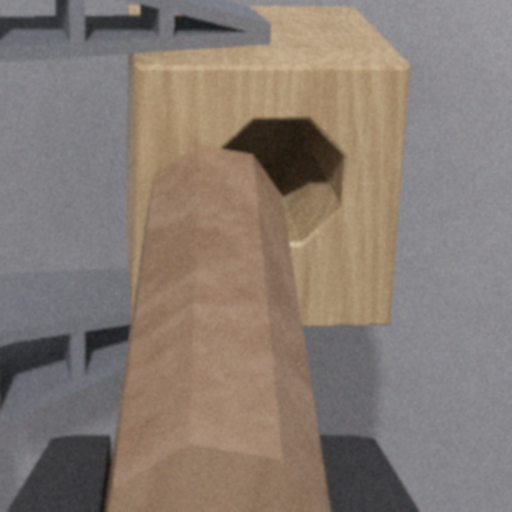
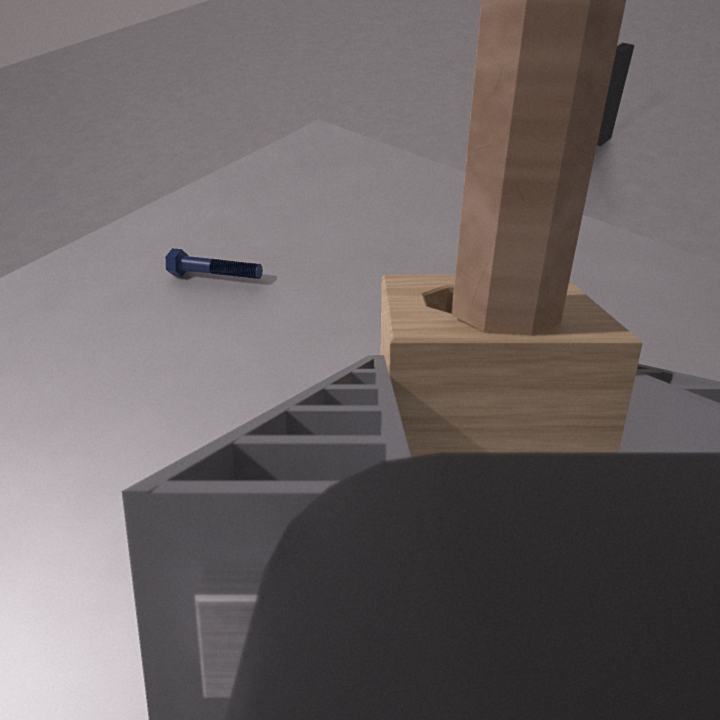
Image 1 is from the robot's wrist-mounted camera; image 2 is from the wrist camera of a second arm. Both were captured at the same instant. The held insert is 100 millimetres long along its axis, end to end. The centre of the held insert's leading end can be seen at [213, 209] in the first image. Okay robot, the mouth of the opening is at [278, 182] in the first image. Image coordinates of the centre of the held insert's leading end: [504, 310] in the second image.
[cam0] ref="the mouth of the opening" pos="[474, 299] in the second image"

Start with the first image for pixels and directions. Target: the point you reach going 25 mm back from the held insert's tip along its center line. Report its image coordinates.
[213, 263]

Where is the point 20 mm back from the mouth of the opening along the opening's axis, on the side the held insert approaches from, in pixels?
[295, 222]

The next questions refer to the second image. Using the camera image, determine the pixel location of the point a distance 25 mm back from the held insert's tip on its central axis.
[518, 214]

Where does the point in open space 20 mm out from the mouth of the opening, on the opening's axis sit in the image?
[480, 228]

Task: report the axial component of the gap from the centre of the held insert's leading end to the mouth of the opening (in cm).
0.15

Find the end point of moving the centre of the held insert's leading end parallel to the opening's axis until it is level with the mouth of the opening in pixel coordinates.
[503, 315]

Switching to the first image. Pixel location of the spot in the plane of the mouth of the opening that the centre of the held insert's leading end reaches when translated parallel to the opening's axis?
[212, 206]

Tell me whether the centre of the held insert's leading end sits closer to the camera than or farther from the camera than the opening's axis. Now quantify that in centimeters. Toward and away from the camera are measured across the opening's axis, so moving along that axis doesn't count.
0.04 cm farther

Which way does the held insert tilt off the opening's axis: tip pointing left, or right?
right

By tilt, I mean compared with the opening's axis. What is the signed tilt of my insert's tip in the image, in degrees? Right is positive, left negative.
5°
